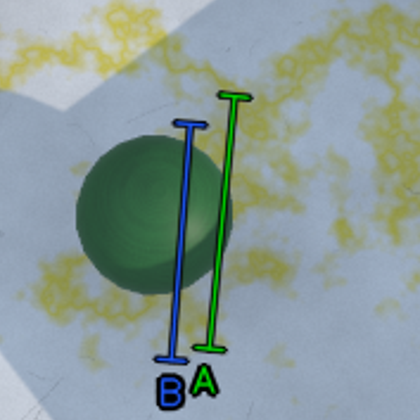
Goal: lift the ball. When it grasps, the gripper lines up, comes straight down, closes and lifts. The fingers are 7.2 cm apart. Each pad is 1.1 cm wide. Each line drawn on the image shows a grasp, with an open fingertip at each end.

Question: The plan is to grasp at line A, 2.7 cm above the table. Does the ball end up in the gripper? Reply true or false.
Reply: false
